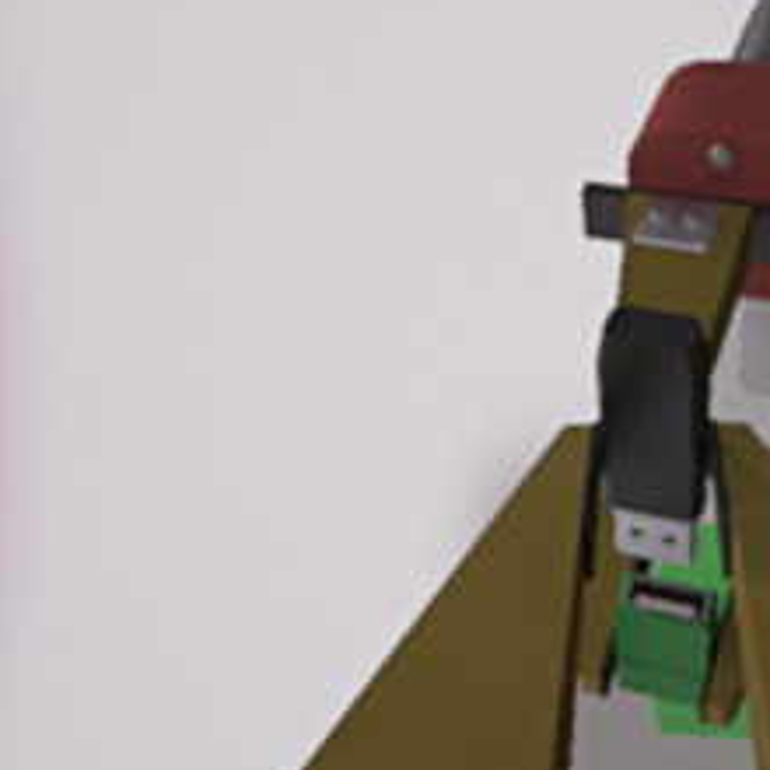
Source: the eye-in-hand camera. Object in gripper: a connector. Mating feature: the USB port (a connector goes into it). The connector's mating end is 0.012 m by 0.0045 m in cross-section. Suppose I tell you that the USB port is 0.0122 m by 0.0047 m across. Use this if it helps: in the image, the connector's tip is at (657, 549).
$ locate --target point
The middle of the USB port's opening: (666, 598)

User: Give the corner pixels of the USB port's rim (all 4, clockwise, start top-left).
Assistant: (633, 578), (707, 594), (700, 618), (625, 601)
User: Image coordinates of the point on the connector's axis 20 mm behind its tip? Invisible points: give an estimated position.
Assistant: (655, 461)
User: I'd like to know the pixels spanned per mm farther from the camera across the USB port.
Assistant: 5.2
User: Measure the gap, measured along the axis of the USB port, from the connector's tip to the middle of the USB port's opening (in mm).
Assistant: 7.4
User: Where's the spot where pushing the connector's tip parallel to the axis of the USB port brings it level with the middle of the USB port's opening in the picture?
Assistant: (658, 578)
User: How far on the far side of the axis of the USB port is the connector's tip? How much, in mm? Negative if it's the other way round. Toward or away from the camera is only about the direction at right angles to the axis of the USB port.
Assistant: +3.9
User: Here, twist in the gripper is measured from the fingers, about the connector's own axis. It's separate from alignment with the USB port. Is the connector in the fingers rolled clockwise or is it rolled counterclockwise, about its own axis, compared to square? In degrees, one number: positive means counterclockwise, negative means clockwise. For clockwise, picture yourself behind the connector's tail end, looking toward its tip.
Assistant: -17
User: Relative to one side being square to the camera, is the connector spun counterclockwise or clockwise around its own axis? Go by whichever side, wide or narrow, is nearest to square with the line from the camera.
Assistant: clockwise
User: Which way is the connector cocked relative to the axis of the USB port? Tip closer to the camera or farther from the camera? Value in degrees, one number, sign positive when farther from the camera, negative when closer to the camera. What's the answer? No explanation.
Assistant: 0
